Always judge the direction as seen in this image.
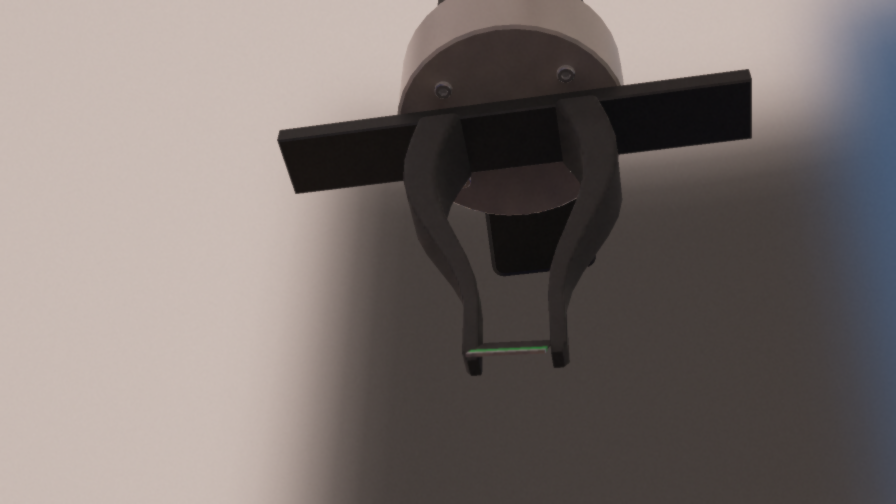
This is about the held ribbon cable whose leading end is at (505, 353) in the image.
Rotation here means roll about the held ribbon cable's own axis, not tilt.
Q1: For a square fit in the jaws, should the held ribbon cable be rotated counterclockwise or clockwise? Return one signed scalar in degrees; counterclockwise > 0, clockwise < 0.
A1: 3
